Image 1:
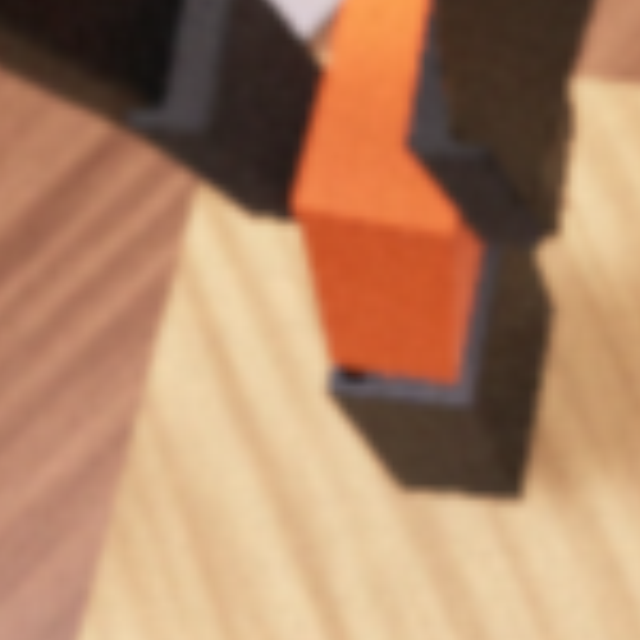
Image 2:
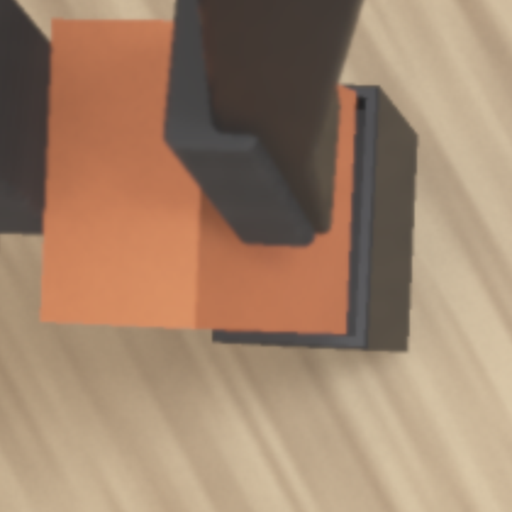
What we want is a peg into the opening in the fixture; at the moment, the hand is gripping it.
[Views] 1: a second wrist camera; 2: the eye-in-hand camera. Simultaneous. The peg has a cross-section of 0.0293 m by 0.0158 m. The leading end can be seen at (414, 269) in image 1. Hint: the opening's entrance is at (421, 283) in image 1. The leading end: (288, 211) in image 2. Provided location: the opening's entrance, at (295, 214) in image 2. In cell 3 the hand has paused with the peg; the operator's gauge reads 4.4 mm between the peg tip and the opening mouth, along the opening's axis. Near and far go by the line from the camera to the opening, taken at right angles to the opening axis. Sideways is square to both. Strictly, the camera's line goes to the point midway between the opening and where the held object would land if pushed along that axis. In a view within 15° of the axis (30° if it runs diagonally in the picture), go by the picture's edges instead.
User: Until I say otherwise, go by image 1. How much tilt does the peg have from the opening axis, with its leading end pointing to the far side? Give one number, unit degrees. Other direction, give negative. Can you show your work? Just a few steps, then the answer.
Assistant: Leading end at (414, 269)
30 mm back along its center line: (406, 165)
If it were straight, that would be at (360, 162)
The difference has a component of 19.7 px to the near side
At about 7.8 px/mm, that's 19.7 / 7.8 = 2.5 mm
Its tail end leans asin(2.5 / 30) = 5° that way, so its leading end points to the far side
Answer: 5

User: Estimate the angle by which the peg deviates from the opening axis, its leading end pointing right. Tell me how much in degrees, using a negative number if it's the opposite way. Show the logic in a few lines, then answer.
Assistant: Leading end at (414, 269)
30 mm back along its center line: (406, 165)
If it were straight, that would be at (360, 162)
The difference has a component of 39.9 px right
At about 8.96 px/mm, that's 39.9 / 8.96 = 4.5 mm
Its tail end leans asin(4.5 / 30) = 9° that way, so its leading end points left
Answer: -9
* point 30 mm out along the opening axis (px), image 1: (369, 180)
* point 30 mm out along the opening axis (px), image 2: (246, 189)
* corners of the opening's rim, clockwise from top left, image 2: (234, 91), (366, 97), (355, 336), (223, 330)
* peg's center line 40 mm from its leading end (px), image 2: (149, 178)
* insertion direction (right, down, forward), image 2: [0.00, -0.01, 1.00]
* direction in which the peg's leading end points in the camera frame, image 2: [0.17, -0.01, 0.98]
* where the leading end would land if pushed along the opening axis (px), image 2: (294, 214)
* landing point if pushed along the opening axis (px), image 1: (421, 282)
